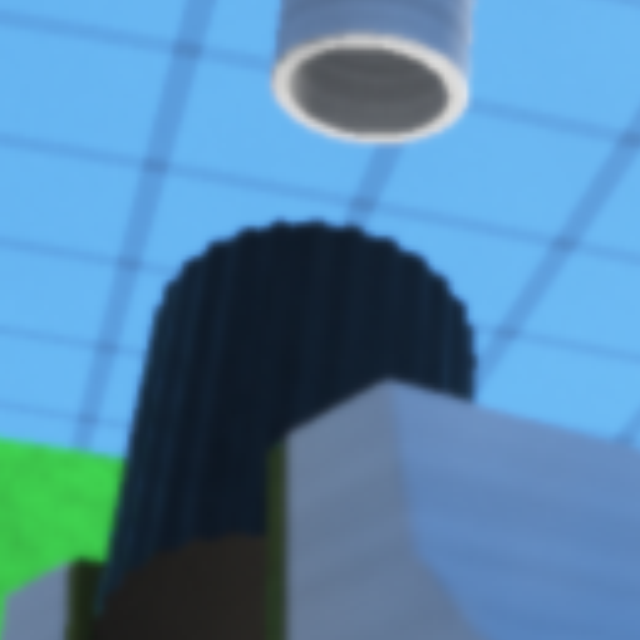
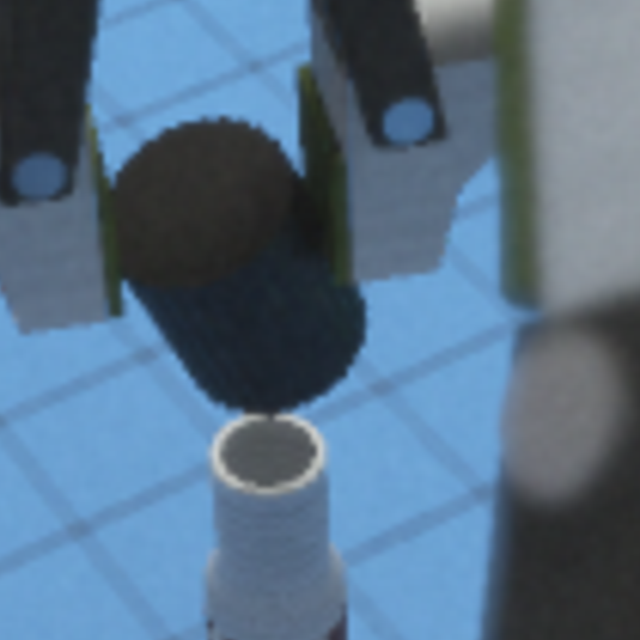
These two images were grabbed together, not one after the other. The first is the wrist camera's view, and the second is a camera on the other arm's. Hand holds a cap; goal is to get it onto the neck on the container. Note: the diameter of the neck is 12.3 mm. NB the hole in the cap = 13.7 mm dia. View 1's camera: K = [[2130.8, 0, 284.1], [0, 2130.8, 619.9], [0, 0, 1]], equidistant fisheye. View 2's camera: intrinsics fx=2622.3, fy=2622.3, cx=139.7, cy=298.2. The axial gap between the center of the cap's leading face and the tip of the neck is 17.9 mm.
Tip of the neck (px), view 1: (368, 92)
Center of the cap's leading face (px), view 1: (313, 347)
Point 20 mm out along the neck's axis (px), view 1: (339, 379)
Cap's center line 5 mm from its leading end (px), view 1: (306, 405)
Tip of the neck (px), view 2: (268, 451)
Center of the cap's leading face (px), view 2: (276, 332)
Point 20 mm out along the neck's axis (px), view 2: (260, 311)
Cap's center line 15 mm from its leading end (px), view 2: (227, 254)
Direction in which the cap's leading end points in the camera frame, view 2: [0.35, 0.51, 0.79]
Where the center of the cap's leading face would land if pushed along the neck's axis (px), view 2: (281, 458)
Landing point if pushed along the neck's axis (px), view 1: (340, 93)
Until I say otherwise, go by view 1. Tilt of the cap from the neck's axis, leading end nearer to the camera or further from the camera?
Further
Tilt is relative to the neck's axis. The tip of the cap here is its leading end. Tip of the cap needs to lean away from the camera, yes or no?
No
